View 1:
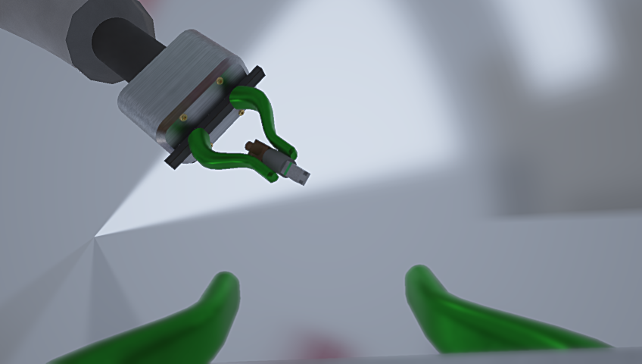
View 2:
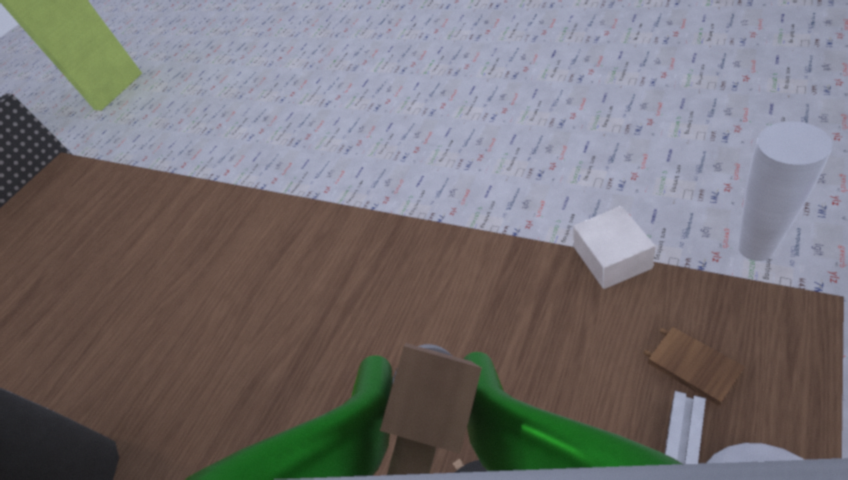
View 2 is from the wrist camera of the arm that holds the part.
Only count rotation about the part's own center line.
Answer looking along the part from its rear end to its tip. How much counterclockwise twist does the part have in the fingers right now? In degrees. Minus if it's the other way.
-17
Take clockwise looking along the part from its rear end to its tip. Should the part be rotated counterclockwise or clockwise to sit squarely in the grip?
counterclockwise
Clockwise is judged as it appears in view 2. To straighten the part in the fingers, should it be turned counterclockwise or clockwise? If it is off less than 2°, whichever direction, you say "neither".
counterclockwise
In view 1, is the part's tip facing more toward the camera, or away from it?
toward
